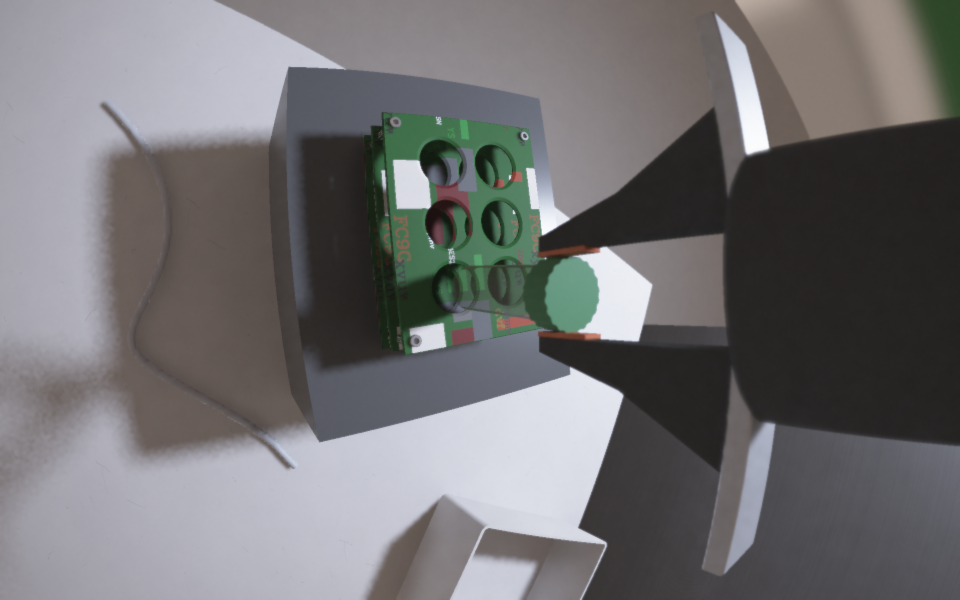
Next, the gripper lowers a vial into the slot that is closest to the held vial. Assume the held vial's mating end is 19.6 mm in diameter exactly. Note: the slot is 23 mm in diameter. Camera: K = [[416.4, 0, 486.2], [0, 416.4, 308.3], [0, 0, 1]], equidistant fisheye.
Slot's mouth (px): (455, 288)
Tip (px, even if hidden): (469, 287)
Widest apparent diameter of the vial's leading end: 40 px
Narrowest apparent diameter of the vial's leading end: 34 px
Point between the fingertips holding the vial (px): (545, 294)
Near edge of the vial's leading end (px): (452, 289)
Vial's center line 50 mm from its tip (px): (543, 292)
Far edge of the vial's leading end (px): (486, 286)
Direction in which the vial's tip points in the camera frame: [-0.54, -0.08, 0.84]
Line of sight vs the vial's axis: 31 degrees
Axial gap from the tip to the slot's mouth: 6 mm
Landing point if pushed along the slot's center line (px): (462, 288)
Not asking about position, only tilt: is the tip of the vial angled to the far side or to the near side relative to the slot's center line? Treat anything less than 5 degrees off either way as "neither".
neither
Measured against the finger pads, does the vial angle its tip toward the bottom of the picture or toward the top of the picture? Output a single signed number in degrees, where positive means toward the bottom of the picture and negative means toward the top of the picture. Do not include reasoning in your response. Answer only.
-4
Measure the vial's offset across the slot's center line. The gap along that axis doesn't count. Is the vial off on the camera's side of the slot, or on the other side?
the other side
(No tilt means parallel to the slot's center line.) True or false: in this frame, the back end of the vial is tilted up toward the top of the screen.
False
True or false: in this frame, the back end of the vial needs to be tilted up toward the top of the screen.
True
